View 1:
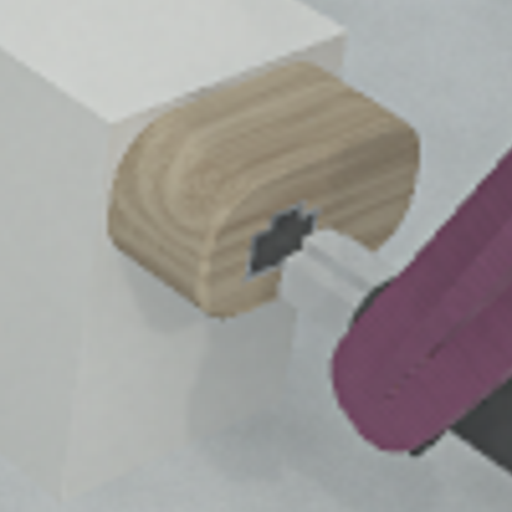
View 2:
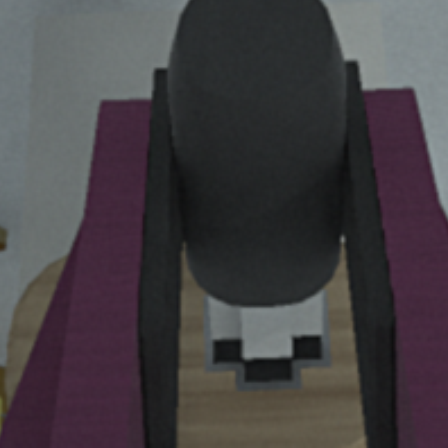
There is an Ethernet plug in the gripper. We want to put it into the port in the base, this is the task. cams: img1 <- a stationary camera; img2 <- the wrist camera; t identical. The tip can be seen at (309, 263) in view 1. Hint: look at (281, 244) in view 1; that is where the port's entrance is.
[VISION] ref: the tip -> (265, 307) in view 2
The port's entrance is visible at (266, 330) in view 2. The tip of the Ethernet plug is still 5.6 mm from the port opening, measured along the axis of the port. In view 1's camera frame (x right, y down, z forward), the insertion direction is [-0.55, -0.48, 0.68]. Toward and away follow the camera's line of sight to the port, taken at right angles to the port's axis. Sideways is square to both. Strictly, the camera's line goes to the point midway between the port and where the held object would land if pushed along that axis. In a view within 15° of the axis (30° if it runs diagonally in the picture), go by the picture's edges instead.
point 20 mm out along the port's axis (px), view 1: (382, 313)
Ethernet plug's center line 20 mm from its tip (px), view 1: (411, 333)
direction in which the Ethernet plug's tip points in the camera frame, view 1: [-0.55, -0.48, 0.68]
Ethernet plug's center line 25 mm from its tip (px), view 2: (261, 191)
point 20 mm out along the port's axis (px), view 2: (263, 243)
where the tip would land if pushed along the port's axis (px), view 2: (266, 330)
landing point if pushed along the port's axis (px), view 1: (281, 244)
